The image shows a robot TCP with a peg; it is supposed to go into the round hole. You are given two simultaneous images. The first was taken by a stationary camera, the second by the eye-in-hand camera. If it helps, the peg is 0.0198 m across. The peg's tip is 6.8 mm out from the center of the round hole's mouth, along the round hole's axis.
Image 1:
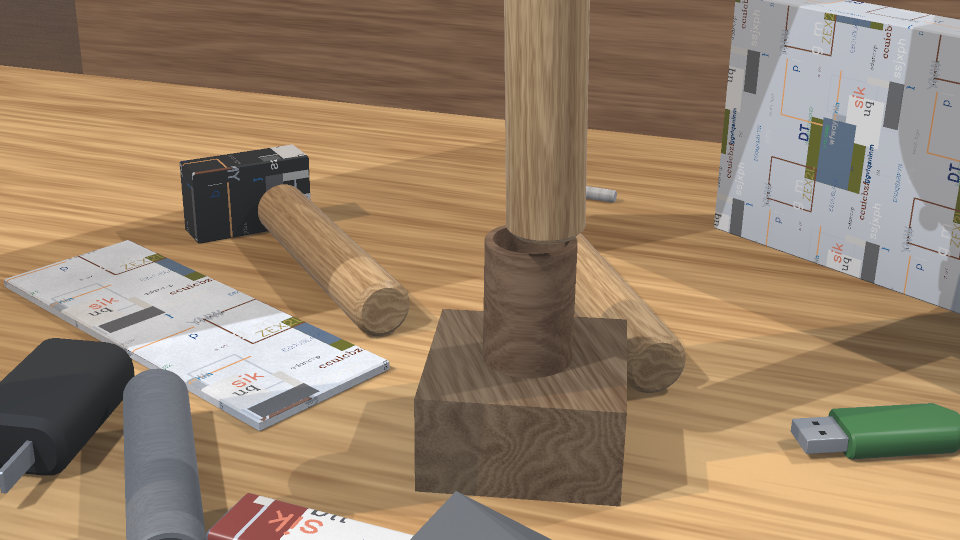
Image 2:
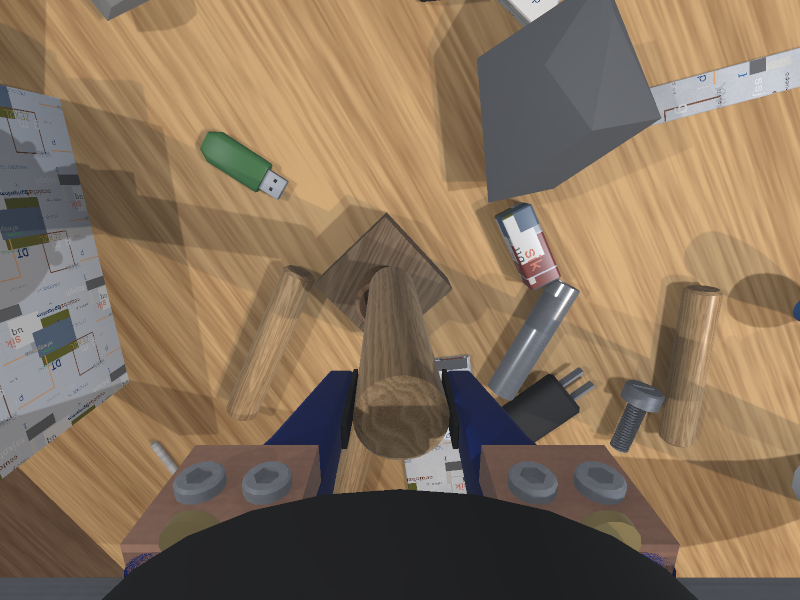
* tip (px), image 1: (545, 231)
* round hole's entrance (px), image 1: (531, 238)
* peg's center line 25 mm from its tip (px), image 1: (546, 136)
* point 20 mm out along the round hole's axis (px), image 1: (533, 166)
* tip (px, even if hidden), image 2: (391, 287)
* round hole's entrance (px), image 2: (380, 306)
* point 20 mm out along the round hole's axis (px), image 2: (378, 320)
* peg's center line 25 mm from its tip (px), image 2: (393, 304)
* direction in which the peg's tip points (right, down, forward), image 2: [-0.04, -0.29, 0.96]
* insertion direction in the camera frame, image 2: [0.00, -0.29, 0.96]
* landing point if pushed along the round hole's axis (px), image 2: (392, 283)
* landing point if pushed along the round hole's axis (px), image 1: (544, 256)
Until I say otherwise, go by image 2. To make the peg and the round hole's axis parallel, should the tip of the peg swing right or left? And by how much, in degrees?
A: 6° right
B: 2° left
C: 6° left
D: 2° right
D
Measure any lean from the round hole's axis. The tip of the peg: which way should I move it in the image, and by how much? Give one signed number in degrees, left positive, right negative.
-2°
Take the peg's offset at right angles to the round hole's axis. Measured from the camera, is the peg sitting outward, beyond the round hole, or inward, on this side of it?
Inward
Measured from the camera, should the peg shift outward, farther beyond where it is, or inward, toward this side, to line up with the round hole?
Outward
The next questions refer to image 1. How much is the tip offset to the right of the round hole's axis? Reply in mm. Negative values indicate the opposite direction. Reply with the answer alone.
4
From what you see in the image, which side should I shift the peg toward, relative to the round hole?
The left
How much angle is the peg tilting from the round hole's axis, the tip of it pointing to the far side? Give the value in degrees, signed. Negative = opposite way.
1
